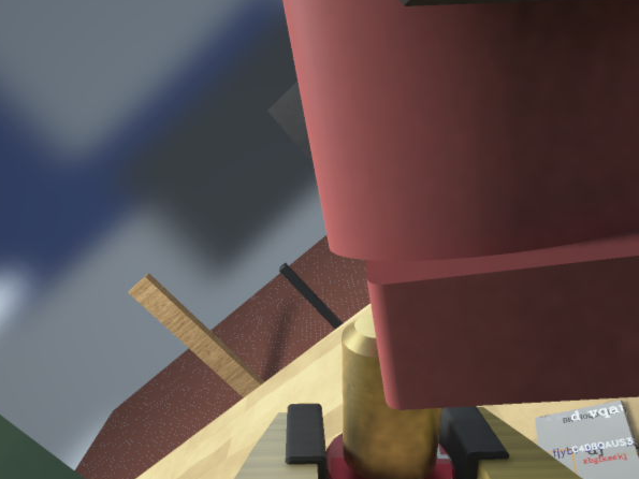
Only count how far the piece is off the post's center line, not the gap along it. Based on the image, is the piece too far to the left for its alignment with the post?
No
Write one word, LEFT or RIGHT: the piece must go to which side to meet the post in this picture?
LEFT
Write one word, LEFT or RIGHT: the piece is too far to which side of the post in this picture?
RIGHT
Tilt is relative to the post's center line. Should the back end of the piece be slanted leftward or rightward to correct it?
It should be slanted rightward.
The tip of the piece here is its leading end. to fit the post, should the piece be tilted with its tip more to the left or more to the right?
left
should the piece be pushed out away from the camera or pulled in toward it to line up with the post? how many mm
pushed out away from the camera, 7 mm
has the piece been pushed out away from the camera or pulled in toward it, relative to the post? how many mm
pulled in toward the camera, 7 mm
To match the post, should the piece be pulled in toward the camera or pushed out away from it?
Pushed out
